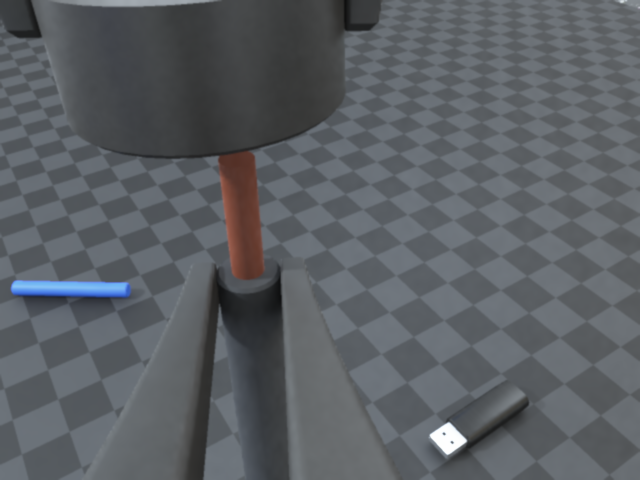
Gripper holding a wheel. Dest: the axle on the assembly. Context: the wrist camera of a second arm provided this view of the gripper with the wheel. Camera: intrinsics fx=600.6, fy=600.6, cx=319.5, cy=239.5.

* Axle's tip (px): (236, 158)
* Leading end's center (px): (210, 100)
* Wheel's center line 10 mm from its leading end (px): (199, 29)
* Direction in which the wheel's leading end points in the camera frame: [0.04, 0.83, 0.56]
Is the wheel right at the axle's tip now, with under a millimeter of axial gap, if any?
No
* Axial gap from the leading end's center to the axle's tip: 10.9 mm
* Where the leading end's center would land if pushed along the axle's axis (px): (218, 167)
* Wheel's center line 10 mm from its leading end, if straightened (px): (201, 29)
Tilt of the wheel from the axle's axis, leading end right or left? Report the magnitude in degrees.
1° right
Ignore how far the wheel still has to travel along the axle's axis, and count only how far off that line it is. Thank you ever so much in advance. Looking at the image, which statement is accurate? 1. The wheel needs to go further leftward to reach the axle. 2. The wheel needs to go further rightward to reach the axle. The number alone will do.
2
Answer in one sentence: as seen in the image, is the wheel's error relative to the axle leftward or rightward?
Its error is leftward.
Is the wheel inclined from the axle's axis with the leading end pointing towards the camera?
Yes
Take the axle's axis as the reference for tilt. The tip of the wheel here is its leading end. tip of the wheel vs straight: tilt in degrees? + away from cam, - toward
-2°
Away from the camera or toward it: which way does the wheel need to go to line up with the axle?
away
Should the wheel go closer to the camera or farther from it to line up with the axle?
Farther
